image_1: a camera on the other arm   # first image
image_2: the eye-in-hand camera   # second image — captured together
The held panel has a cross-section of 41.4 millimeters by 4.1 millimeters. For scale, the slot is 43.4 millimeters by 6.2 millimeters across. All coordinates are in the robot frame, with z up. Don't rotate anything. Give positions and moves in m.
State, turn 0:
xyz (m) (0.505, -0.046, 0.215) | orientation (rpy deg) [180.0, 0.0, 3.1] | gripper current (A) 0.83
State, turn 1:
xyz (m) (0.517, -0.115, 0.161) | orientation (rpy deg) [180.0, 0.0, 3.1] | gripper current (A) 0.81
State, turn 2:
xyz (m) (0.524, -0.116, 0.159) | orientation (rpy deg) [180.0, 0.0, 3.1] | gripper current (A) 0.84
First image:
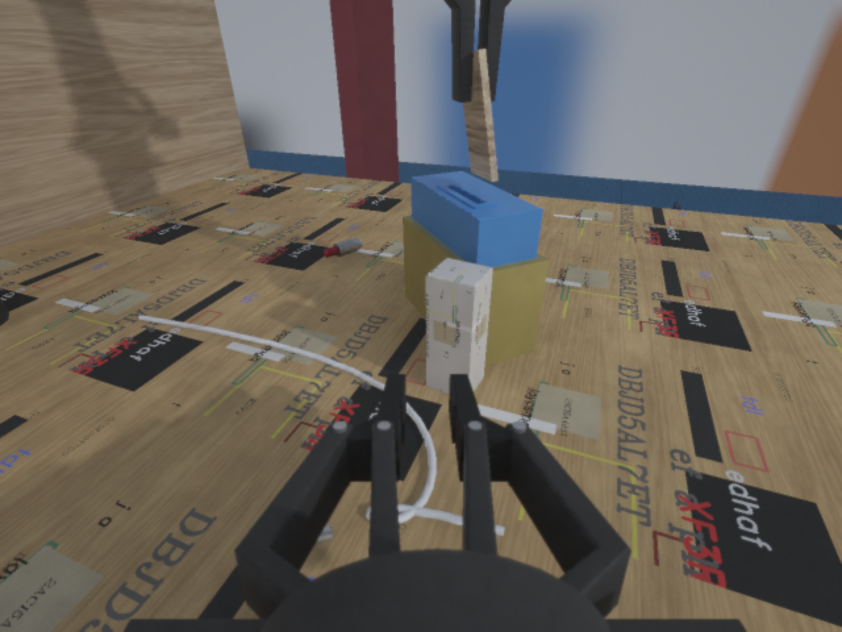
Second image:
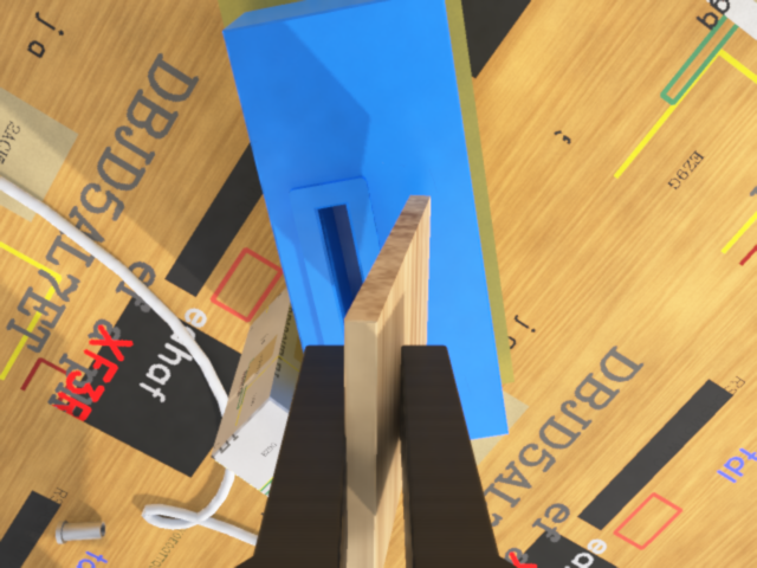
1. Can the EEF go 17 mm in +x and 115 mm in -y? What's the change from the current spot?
(0.017, -0.115, 0.000)
